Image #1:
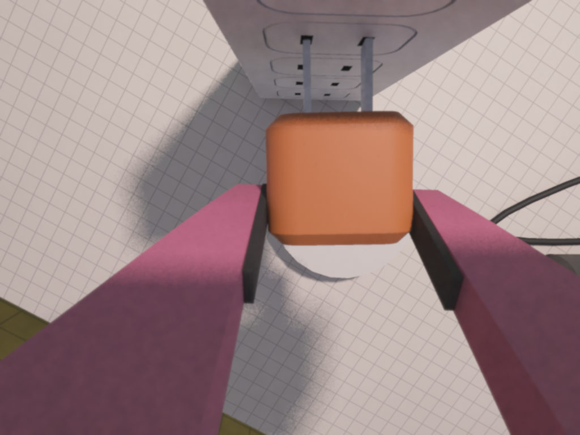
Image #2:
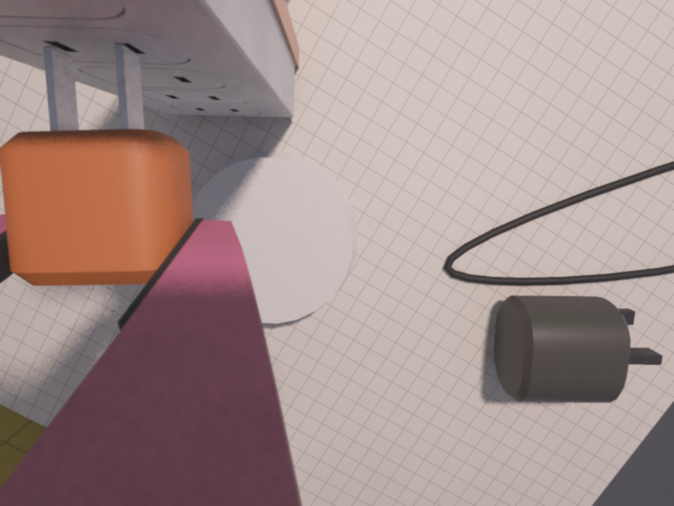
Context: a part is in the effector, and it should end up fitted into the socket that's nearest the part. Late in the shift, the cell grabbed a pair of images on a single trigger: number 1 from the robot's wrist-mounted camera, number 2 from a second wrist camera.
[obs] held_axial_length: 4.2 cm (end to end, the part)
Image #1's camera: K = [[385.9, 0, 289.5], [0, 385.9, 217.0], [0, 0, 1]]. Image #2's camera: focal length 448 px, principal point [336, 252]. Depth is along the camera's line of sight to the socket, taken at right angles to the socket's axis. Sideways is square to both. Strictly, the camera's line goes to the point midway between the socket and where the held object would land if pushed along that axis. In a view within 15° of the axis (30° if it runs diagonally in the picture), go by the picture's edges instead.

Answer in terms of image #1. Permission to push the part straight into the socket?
No. Tilt the part's rear end 3° left and 4° farther from the camera, pivoting on its tip. Move the part 1 mm farther from the camera. Then slide it straight in.

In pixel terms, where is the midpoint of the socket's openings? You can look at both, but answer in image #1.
[336, 41]

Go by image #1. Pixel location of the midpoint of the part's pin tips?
[336, 42]

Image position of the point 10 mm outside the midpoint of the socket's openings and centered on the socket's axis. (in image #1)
[333, 89]

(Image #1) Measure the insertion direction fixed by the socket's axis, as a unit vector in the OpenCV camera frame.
[0.03, -0.98, -0.18]

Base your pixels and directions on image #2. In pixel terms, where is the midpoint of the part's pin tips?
[92, 49]

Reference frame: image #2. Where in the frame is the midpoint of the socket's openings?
[96, 47]

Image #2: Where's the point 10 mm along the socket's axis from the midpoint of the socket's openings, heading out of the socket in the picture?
[99, 104]

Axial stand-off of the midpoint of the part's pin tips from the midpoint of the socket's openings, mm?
1 mm

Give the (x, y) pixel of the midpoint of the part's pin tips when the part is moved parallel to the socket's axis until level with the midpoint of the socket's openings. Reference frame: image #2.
[92, 45]

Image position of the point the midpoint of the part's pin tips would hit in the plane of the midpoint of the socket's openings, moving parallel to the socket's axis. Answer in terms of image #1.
[336, 39]
